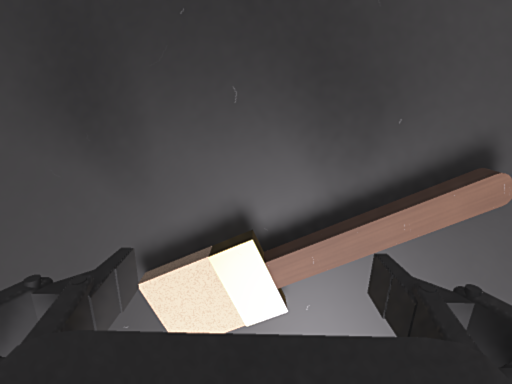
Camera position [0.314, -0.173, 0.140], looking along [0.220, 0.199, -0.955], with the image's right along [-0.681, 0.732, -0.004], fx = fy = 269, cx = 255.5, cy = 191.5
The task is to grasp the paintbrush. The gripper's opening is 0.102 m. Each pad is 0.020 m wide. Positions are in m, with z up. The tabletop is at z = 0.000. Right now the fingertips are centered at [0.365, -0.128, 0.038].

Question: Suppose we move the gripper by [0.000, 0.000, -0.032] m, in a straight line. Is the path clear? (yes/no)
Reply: no

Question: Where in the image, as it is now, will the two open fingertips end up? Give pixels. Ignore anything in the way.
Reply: [161, 235] and [347, 239]

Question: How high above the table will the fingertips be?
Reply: 0.006 m

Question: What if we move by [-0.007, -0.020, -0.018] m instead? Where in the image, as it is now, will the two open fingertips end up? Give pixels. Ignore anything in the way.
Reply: [125, 213] and [339, 218]
